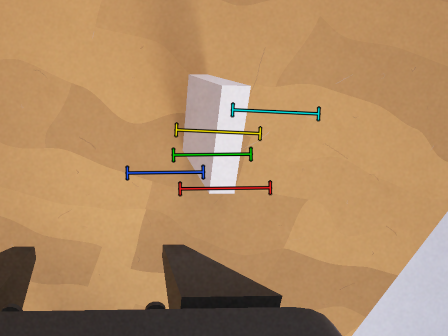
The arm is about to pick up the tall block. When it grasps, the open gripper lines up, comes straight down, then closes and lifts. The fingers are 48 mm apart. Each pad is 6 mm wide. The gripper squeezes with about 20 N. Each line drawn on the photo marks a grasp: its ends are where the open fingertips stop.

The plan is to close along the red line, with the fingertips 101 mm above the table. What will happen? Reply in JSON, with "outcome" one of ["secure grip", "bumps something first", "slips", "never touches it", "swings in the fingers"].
{"outcome": "never touches it"}
